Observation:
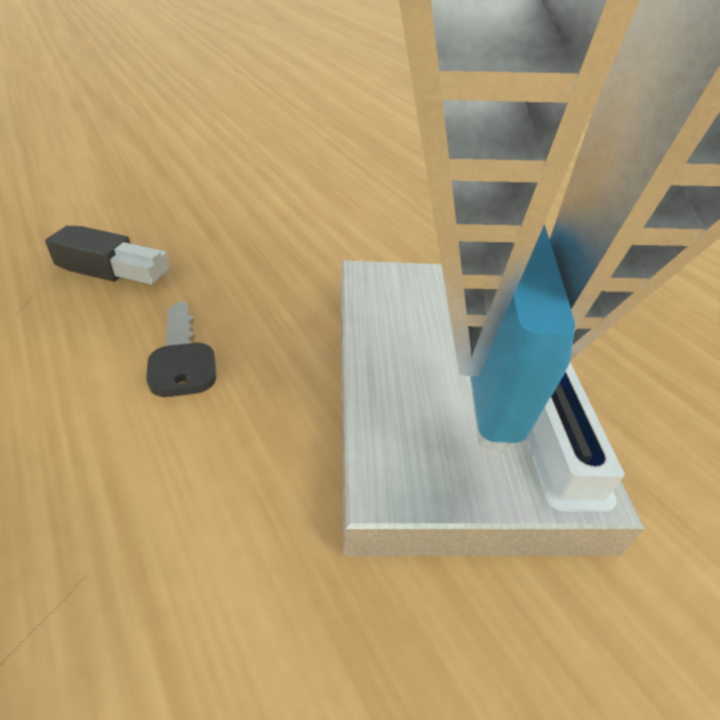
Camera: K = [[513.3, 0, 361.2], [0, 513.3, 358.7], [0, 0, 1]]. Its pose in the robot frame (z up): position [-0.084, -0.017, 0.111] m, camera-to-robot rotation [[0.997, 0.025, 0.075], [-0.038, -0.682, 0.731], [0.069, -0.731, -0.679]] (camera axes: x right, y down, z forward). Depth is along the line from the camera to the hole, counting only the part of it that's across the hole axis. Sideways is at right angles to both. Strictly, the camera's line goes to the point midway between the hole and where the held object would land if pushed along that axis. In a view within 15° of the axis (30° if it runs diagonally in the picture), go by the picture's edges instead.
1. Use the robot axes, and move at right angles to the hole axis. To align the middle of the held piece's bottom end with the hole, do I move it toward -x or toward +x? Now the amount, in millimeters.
+x, 20 mm
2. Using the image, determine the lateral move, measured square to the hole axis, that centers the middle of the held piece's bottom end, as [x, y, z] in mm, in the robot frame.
[20.5, -1.8, 0.0]
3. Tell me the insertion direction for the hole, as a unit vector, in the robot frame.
[0.00, 0.00, -1.00]
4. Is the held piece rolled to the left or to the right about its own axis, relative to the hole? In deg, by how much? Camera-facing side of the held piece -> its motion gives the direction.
left, 3 deg
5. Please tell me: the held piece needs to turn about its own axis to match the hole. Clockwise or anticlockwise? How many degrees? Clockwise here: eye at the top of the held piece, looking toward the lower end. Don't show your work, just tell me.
anticlockwise, 3 deg
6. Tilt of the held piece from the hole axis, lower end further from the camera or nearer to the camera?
further
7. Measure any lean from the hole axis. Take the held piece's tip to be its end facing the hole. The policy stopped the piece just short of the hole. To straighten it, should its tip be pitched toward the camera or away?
Its tip should be pitched toward the camera.
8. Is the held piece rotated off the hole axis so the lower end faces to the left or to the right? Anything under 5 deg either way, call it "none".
none
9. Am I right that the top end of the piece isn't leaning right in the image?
No
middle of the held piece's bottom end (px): (485, 394)
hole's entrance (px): (570, 410)
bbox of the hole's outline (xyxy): [536, 364, 610, 466]
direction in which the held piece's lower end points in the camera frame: [-0.01, 0.60, 0.80]
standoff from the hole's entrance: 3 mm
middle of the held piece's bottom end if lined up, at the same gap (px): (574, 401)
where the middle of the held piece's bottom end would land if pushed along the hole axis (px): (482, 403)
